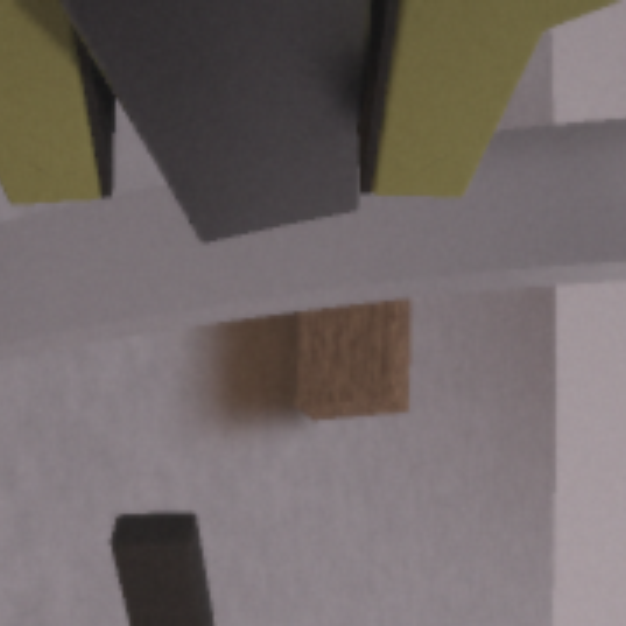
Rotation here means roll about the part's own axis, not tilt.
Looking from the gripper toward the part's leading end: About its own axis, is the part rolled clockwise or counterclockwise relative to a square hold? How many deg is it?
Counterclockwise, 12°

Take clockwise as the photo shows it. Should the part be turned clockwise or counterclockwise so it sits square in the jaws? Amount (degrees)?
Clockwise, 12°

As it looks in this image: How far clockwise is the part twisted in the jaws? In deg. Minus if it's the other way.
-12
